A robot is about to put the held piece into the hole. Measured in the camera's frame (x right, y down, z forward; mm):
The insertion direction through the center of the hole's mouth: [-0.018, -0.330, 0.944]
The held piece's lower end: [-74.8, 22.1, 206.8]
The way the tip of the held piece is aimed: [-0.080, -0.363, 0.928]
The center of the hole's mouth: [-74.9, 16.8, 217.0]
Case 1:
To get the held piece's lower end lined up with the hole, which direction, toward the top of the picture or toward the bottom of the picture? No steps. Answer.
up
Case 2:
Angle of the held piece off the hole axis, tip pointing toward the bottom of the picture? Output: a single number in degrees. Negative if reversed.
-2
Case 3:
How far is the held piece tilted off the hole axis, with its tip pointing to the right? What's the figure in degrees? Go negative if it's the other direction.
-4
